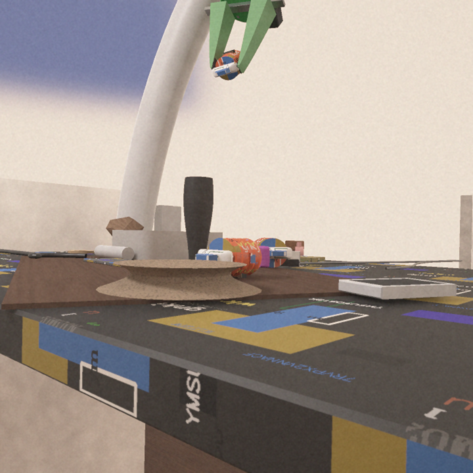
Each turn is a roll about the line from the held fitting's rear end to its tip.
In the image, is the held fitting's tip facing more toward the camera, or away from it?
toward
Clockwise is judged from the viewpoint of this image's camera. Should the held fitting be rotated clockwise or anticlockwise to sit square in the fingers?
clockwise
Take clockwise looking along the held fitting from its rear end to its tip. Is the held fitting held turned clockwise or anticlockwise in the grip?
clockwise
